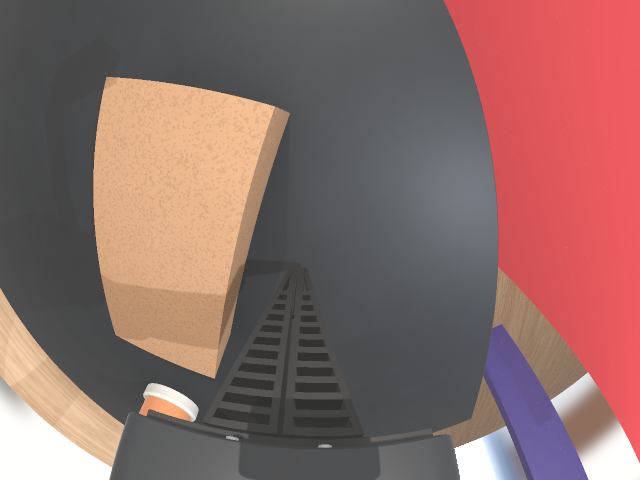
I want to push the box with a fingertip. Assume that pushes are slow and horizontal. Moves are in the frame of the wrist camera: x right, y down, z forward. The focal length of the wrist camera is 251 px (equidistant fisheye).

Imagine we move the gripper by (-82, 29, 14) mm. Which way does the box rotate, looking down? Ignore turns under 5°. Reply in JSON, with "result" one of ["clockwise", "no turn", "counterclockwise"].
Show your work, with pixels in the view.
The push goes from (298, 270) to (201, 300).
In the view, it goes mostly left.
The center of mass is at (172, 244). Projected to the push's height, it's at (185, 232).
The push's line passes below the center of mass.
Pushing left, below the center of mass, turns it clockwise.
Answer: {"result": "clockwise"}
